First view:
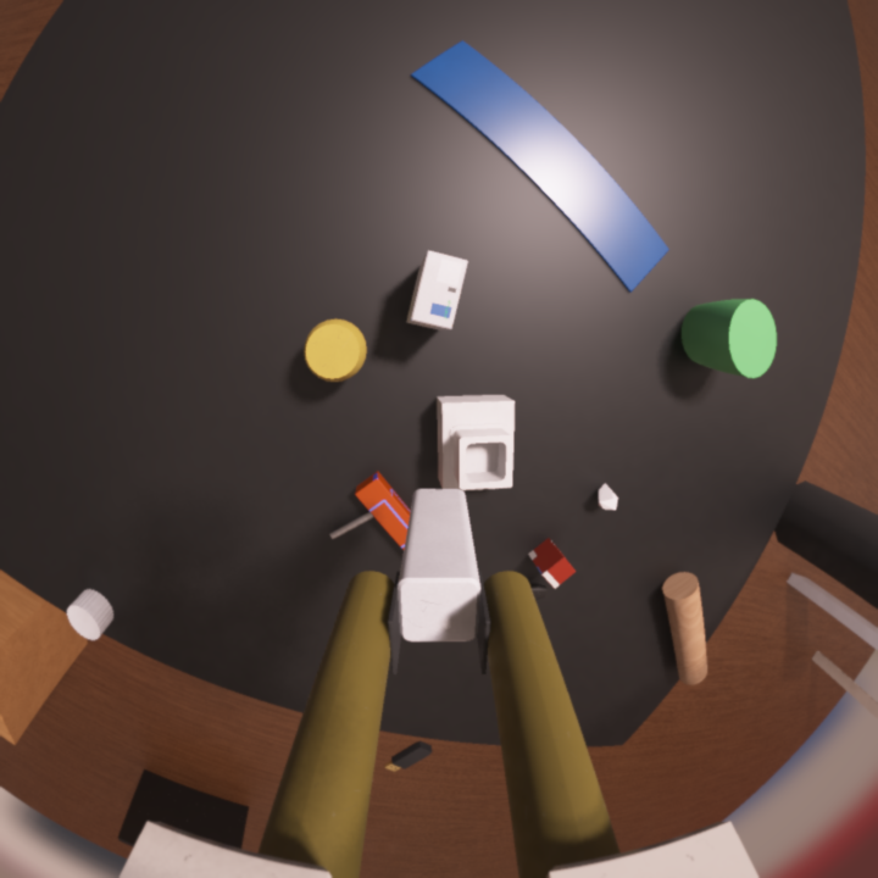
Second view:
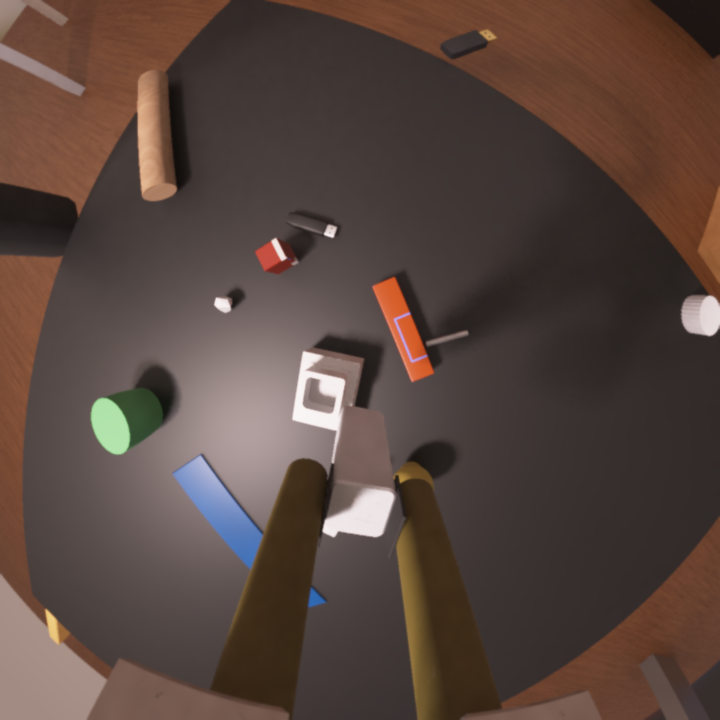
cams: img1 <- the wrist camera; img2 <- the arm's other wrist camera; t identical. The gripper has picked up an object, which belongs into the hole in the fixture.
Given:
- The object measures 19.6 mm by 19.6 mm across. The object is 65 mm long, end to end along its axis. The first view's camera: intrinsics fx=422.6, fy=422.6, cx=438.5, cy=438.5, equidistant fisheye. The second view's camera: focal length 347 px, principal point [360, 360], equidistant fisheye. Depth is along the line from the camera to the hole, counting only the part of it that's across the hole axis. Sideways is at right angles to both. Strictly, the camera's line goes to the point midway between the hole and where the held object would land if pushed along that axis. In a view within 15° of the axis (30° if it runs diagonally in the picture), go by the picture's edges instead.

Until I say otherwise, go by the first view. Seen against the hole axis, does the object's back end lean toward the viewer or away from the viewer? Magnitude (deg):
Toward, 5°
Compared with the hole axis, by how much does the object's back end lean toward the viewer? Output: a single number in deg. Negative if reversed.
5
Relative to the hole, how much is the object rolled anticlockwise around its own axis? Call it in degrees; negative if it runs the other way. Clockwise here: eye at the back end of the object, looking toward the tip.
-1
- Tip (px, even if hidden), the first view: [439, 512]
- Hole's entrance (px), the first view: [486, 462]
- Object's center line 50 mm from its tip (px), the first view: [439, 581]
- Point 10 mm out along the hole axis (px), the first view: [491, 469]
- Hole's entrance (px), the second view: [319, 395]
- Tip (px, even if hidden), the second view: [359, 426]
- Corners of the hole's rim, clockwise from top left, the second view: [306, 376], [339, 383], [333, 415], [301, 407]
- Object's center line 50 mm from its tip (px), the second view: [358, 485]
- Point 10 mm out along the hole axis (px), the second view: [316, 400]
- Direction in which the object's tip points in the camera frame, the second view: [0.00, -0.22, 0.98]
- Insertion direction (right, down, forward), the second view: [0.11, -0.16, 0.98]
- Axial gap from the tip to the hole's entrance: 46.0 mm
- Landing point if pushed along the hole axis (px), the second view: [368, 400]
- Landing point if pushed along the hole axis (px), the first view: [427, 473]
